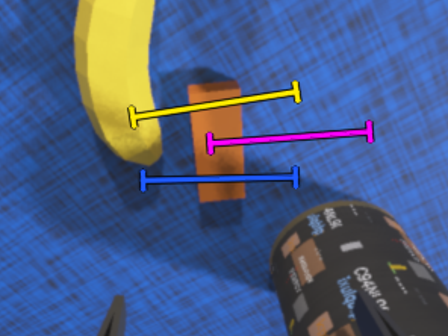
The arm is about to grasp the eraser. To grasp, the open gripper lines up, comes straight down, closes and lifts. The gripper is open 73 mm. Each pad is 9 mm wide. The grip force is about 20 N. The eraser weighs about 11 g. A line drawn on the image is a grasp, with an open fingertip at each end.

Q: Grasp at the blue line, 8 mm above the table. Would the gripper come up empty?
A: No
